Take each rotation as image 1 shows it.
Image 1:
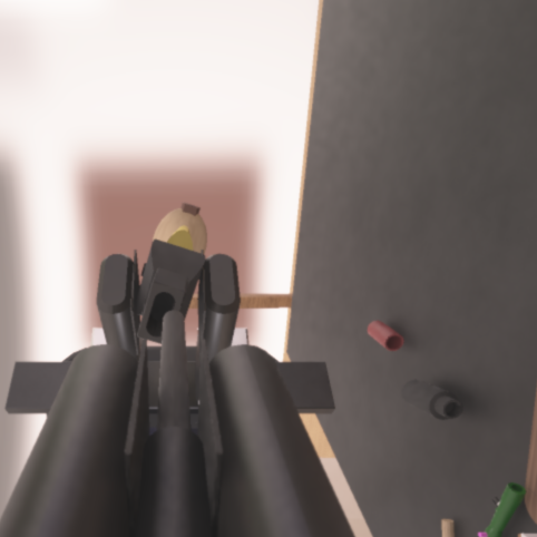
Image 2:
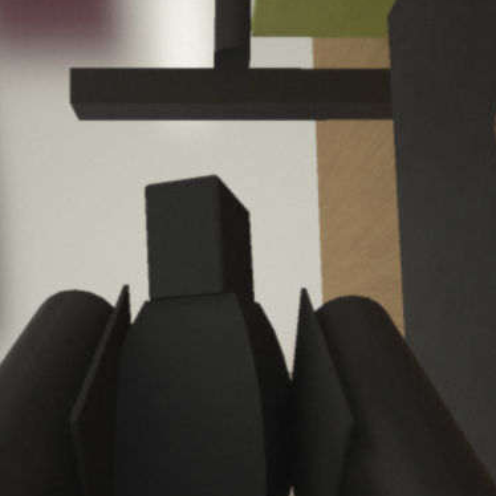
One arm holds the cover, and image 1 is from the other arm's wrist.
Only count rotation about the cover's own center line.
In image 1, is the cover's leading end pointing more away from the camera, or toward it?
Toward

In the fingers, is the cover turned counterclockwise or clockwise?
Clockwise
